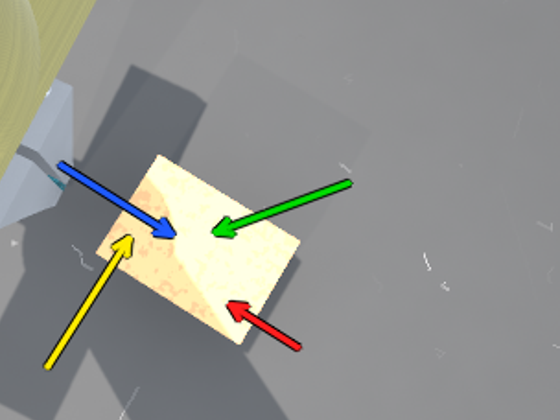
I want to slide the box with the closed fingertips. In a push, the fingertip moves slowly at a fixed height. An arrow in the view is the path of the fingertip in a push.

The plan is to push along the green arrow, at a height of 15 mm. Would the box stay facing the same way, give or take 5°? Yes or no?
Yes
